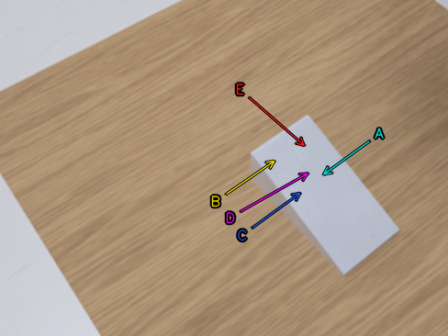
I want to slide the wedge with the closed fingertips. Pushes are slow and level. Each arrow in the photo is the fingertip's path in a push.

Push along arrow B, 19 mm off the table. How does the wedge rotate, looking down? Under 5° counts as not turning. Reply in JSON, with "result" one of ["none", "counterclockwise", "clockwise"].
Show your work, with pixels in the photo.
The push goes from (226, 194) to (274, 161).
In the photo, it goes mostly right.
The center of mass is at (311, 184). Projected to the push's height, it's at (312, 176).
The push's line passes above the center of mass.
Pushing right, above the center of mass, turns it clockwise.
Answer: {"result": "clockwise"}
